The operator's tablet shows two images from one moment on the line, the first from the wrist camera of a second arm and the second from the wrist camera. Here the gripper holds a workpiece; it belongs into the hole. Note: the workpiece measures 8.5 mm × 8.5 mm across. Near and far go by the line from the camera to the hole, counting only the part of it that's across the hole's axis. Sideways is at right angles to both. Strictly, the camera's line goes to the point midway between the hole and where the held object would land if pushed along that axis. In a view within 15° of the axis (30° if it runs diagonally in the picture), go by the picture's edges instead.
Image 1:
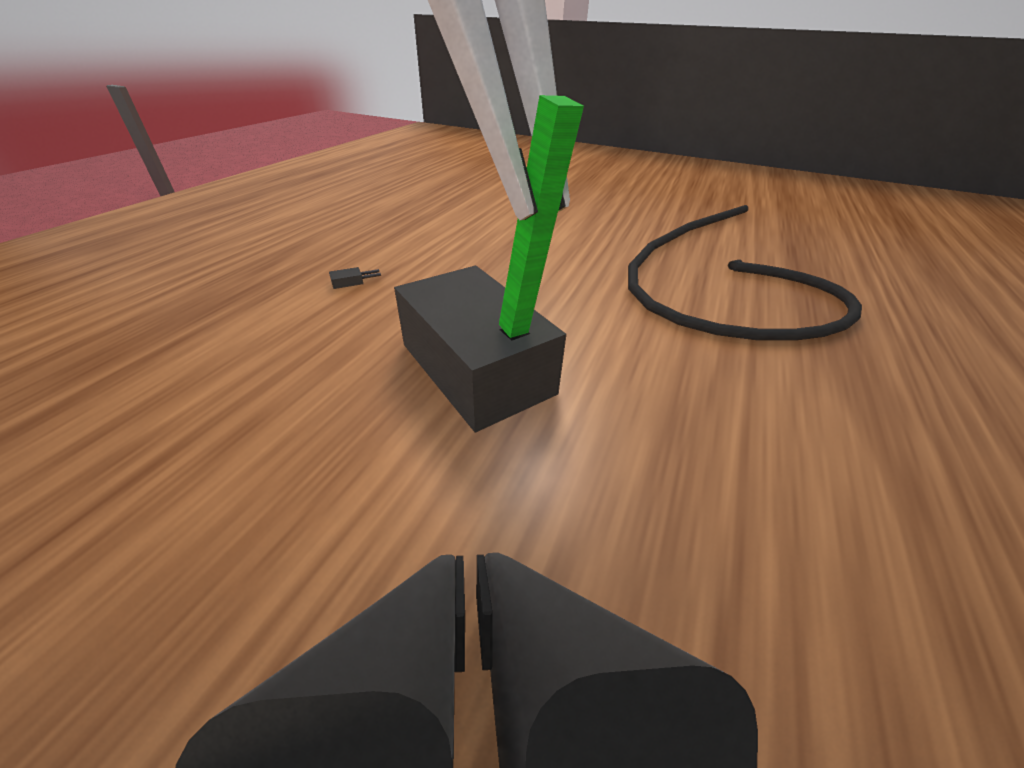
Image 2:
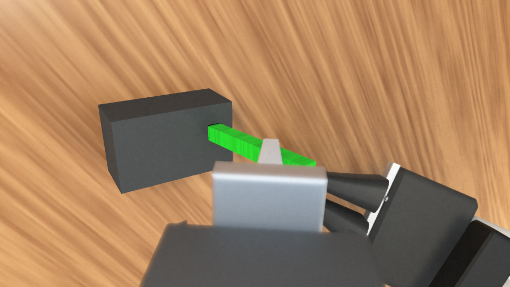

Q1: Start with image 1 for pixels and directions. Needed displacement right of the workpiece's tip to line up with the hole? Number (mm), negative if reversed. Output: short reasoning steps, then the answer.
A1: Tip at (513, 328), hole at (514, 331)
Gap along the axis ≈ 1.1 mm
Pushed straight in, it lands at (513, 330)
Its miss has a component of 1.3 px left
Scale that way ≈ 2.56 px/mm
Offset = 1.3 / 2.56 = 0.5 mm
=> 0.5
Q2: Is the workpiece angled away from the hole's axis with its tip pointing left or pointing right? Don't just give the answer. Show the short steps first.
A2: Tip at (513, 328)
50 mm back along its center line: (540, 201)
If it were straight, that would be at (518, 194)
The difference has a component of 22.2 px right
At about 3.23 px/mm, that's 22.2 / 3.23 = 6.9 mm
Its rear end leans asin(6.9 / 50) = 8° that way, so its tip points left
=> Left
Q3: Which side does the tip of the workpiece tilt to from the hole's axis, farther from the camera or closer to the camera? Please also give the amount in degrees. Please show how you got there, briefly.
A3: If it were straight, the workpiece would be seen about 56° from end-on
It's seen about 52° from end-on
Its rear end leans 56 - 52 = 4° closer to the camera, so its tip points farther from the camera
=> Farther, 4 degrees
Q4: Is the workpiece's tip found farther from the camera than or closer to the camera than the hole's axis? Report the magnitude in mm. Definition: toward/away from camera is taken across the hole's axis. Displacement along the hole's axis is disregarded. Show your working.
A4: Image 1: tip at (513, 328), hole at (514, 331)
Image 2: tip at (214, 131), hole at (214, 130)
Let g be the gap along the axis, d the offset away from image 1's camera, and s the offset to the right in image 1
s ≈ -0.5 mm
In image 1 it looks 1.2 mm out along the axis: 0.83 g + 0.56 d = 1.2
In image 2 it looks 0.1 mm out along the axis: 0.54 g - 0.83 d - 0.12 s = 0.1
Solving: g = 1.0 mm, d = 0.6 mm
=> Farther, 0.6 mm
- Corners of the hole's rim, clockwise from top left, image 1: (499, 329), (517, 323), (530, 333), (511, 340)
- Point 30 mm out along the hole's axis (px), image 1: (517, 258)
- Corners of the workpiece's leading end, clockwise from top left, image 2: (207, 126), (220, 123), (220, 137), (208, 140)
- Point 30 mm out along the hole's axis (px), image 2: (239, 149)
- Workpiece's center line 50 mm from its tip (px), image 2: (269, 155)
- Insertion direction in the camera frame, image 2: [-0.51, -0.35, 0.78]
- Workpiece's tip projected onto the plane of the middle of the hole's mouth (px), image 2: (213, 131)
